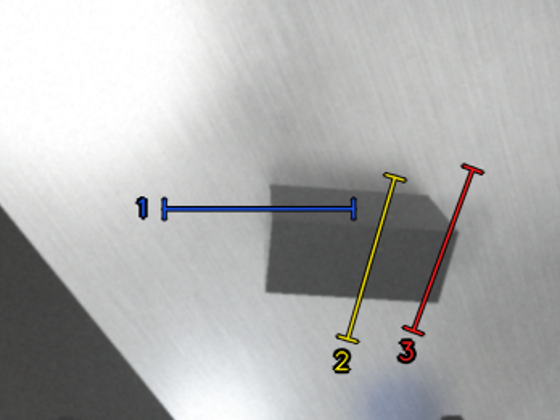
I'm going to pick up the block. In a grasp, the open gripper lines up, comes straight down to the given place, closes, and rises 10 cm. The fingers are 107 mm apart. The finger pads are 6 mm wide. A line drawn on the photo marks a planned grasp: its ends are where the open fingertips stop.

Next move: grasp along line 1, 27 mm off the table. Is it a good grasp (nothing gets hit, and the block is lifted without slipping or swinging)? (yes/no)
no
